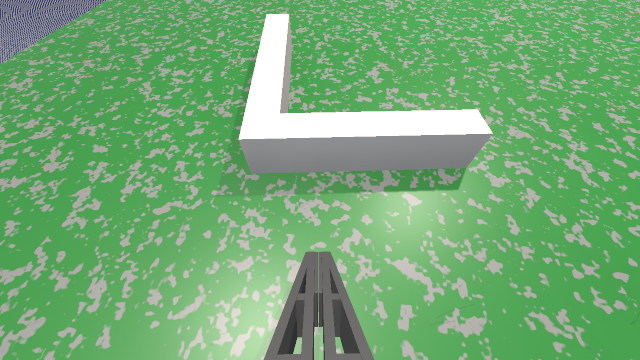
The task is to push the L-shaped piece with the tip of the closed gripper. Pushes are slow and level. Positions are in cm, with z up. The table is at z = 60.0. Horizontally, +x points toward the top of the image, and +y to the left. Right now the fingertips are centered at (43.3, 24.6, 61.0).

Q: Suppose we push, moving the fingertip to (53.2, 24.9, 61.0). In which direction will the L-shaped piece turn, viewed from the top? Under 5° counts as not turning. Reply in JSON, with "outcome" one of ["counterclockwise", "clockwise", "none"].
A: {"outcome": "none"}

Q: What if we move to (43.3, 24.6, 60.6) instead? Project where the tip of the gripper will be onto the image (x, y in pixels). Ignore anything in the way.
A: (318, 269)

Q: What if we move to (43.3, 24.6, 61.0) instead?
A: (318, 266)

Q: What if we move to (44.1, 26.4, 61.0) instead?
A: (276, 249)
